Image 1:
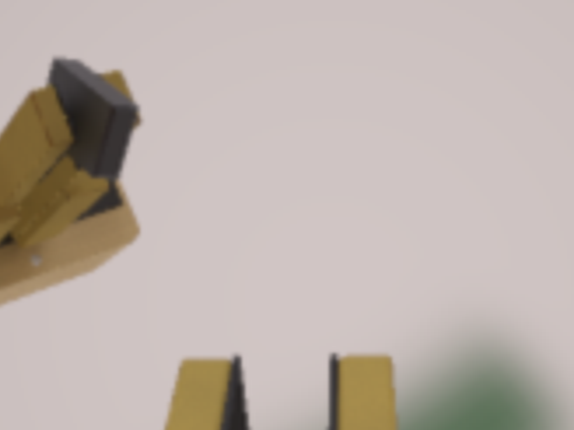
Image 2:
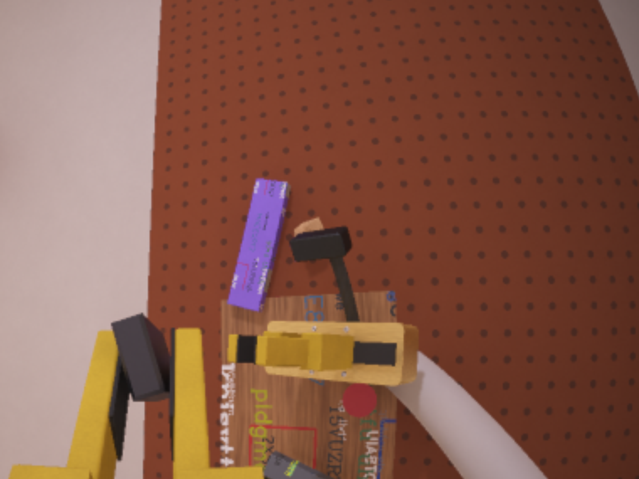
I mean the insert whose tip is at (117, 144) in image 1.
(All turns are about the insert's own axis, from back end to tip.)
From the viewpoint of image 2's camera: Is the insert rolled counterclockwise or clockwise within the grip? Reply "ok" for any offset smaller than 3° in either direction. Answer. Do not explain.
Counterclockwise
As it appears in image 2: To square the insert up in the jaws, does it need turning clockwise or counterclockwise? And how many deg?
16° clockwise
